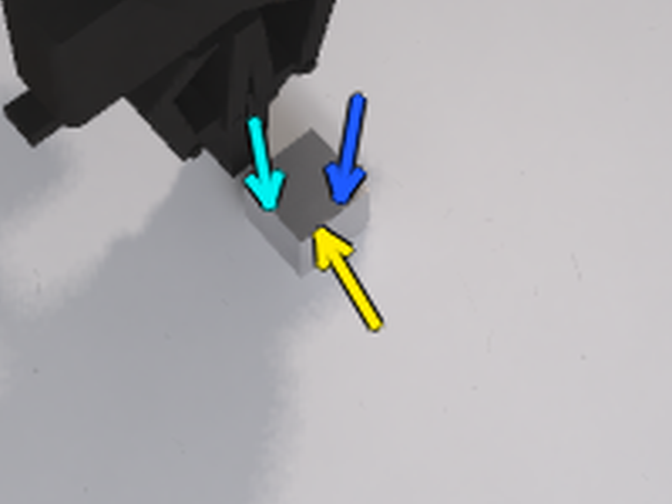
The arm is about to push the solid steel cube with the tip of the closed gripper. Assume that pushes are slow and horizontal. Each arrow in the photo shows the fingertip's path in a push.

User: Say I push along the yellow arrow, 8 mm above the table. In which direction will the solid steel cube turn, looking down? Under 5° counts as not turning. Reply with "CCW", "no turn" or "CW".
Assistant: no turn
